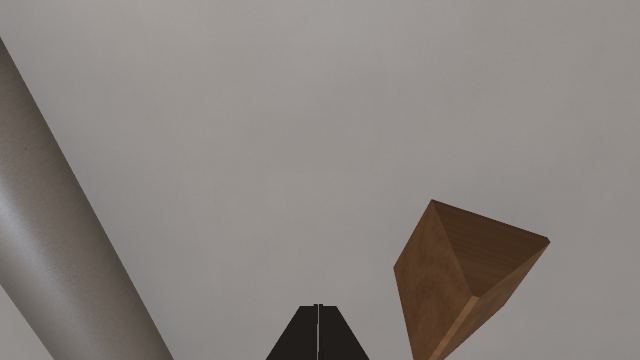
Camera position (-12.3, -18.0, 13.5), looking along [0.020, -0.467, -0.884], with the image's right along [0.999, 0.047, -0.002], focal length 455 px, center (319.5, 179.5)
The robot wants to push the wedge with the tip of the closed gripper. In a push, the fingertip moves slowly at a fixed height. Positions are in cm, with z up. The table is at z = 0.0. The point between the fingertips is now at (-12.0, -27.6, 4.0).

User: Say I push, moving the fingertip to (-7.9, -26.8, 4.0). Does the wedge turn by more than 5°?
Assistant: Yes

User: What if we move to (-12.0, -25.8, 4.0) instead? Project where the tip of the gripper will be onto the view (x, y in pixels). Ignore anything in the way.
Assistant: (321, 270)
